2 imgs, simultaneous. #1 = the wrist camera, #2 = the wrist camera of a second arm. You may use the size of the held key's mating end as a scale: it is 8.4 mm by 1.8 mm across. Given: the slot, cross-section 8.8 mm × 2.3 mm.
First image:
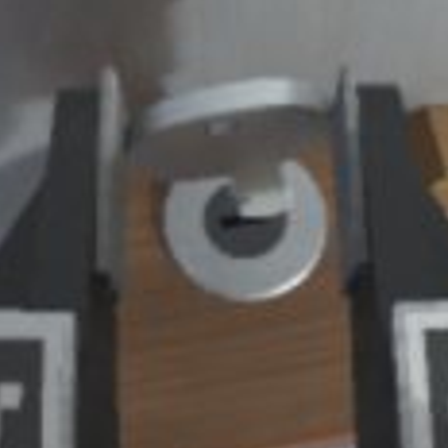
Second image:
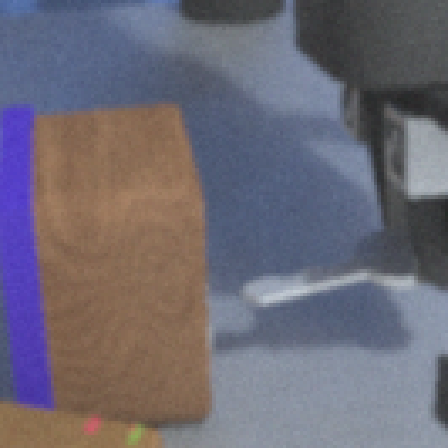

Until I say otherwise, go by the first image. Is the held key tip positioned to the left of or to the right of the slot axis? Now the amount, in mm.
3.7 mm right
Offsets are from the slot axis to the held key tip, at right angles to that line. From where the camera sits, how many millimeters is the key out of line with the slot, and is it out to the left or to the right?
3.7 mm, to the right
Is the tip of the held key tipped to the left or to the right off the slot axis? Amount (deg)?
8° right
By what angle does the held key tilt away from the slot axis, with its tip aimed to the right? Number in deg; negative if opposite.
8
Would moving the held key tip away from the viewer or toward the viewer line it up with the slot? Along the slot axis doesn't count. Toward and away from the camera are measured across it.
away
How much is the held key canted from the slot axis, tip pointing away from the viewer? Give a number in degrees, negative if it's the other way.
7
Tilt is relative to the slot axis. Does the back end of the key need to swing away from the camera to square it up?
Yes
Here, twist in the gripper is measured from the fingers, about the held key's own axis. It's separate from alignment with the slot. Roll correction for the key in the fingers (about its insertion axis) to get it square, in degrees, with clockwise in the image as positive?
9°
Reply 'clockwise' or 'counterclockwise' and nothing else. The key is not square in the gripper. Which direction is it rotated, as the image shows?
counterclockwise
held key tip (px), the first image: (268, 210)
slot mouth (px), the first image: (245, 218)
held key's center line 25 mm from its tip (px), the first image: (247, 170)
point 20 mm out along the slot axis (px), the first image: (246, 177)
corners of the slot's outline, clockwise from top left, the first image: (218, 217), (269, 207), (272, 220), (220, 229)
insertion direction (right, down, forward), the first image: [-0.05, 0.39, 0.92]
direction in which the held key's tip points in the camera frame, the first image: [0.09, 0.29, 0.95]
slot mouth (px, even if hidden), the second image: (204, 299)
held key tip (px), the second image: (243, 295)
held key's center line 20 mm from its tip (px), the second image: (323, 275)
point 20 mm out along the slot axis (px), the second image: (287, 291)
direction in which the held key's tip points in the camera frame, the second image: [-0.96, 0.22, -0.15]
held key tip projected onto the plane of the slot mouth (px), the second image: (205, 298)
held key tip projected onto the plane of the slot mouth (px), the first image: (266, 226)
